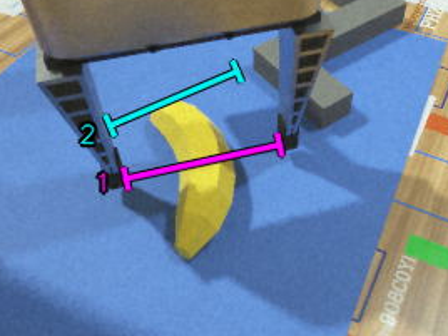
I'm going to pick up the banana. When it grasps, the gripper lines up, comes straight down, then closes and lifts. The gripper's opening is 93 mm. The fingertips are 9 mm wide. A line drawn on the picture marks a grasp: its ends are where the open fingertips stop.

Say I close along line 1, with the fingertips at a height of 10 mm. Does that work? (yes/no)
yes
